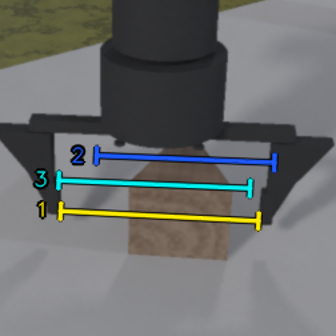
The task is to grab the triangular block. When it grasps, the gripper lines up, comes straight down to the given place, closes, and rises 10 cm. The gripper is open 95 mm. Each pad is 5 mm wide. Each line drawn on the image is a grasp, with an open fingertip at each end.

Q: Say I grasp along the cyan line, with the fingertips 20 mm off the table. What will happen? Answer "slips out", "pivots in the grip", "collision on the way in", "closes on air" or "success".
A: success
